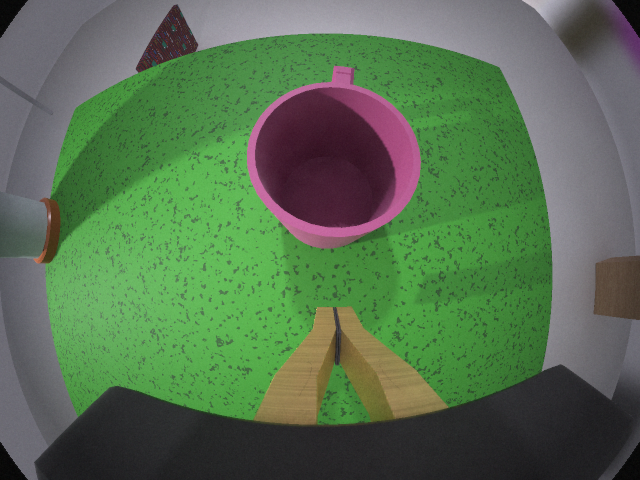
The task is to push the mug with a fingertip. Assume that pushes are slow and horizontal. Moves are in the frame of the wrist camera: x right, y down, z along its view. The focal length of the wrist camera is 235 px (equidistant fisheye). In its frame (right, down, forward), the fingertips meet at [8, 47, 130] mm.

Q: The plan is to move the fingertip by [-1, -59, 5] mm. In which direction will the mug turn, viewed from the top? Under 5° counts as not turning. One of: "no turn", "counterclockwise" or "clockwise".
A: no turn

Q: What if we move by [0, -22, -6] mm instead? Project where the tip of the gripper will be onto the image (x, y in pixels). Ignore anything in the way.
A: [335, 286]

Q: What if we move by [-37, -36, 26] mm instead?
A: [276, 256]

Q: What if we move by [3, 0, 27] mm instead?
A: [336, 308]

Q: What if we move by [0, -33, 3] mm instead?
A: [334, 264]

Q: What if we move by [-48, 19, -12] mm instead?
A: [249, 356]
